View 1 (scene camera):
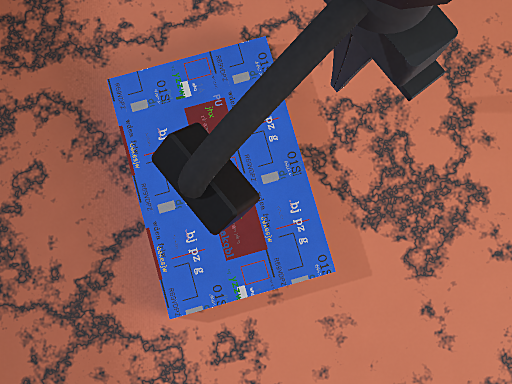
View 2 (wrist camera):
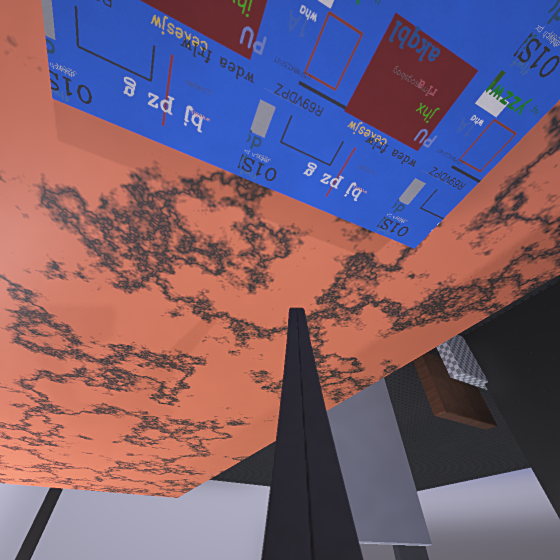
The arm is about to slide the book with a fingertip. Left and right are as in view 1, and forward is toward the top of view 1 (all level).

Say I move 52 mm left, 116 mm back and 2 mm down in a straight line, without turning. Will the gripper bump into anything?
No
